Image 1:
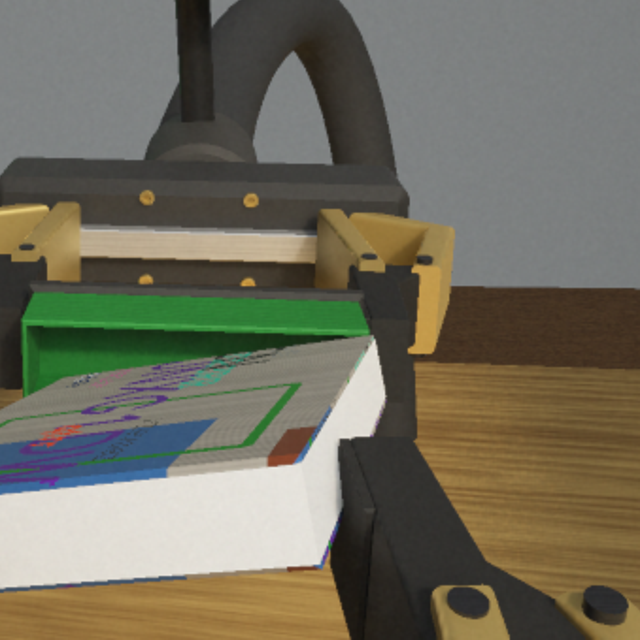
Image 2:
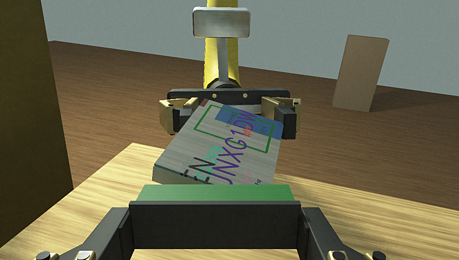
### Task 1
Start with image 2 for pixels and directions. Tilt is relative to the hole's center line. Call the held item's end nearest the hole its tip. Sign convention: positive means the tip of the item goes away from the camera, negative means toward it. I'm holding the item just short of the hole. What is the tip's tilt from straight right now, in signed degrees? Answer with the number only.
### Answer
15
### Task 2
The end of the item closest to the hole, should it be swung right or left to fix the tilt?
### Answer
It should be swung right.
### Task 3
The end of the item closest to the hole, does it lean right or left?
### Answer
It leans left.
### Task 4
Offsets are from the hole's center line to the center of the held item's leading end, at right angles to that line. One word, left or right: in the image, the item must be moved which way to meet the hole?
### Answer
right
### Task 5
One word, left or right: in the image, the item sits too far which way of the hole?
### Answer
left
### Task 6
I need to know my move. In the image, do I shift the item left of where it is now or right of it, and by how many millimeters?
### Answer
Right of it, 5.8 mm
